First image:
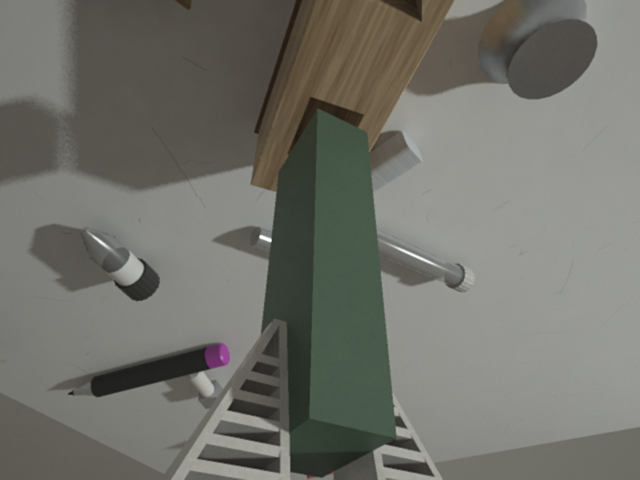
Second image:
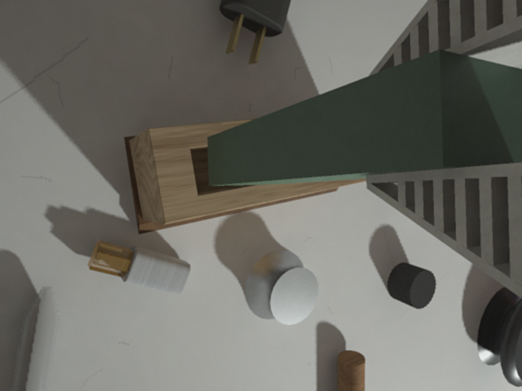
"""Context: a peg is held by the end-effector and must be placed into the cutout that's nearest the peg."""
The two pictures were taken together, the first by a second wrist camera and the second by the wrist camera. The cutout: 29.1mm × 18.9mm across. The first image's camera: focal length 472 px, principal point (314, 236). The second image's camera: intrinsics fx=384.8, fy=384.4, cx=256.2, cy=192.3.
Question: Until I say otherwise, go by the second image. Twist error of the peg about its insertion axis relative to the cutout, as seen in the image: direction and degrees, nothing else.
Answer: clockwise 8°
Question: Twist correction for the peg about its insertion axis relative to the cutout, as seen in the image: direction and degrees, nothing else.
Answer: counterclockwise 8°
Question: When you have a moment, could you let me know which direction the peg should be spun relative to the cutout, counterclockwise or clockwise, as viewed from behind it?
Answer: Counterclockwise
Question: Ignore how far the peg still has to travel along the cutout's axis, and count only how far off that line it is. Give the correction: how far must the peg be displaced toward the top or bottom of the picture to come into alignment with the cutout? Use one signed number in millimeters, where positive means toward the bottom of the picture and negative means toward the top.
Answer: +0.8 mm
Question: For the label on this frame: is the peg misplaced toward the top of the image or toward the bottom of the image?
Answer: Top
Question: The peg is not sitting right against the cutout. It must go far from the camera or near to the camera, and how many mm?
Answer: Near to the camera, by 1.9 mm.
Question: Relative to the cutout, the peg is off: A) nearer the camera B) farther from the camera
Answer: B
